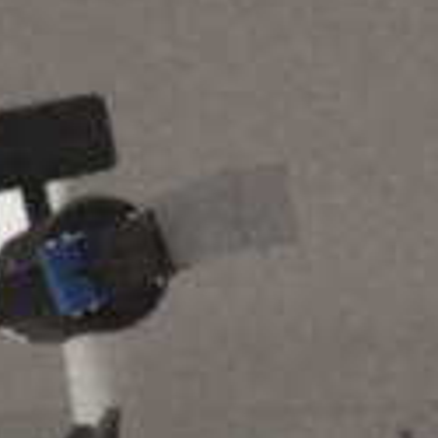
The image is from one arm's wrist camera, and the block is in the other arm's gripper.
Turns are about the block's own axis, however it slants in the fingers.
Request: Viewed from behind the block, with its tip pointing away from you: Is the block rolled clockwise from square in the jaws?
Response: No

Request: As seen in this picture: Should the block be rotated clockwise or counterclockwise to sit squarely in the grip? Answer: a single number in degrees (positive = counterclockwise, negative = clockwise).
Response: 11

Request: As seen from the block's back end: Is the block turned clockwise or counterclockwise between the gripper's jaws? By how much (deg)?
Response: 11° counterclockwise
